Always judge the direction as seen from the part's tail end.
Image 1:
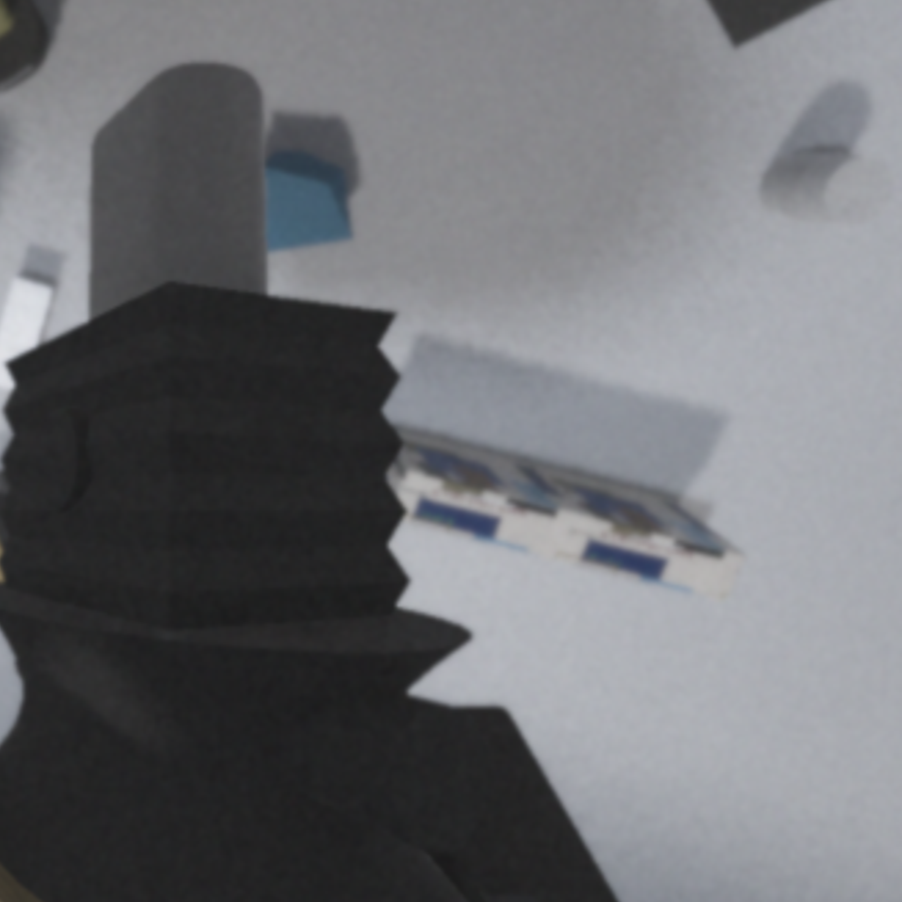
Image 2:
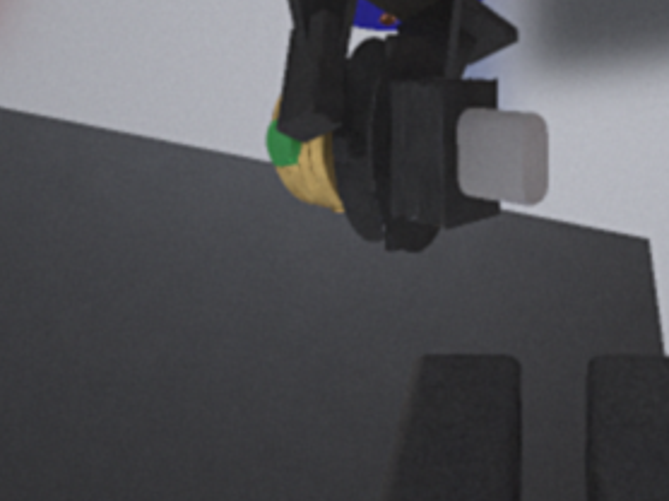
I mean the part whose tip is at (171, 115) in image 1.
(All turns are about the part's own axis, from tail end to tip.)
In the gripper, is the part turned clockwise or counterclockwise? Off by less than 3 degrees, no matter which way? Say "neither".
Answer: Clockwise
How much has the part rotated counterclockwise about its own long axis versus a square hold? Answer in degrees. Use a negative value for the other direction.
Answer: -27.6
